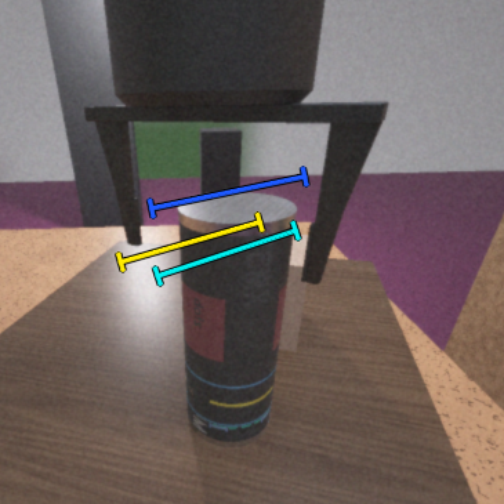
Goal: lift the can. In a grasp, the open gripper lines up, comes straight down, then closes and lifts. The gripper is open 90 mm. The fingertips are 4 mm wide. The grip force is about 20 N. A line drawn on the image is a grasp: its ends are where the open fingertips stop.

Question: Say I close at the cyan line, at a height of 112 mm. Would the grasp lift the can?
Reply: Yes.
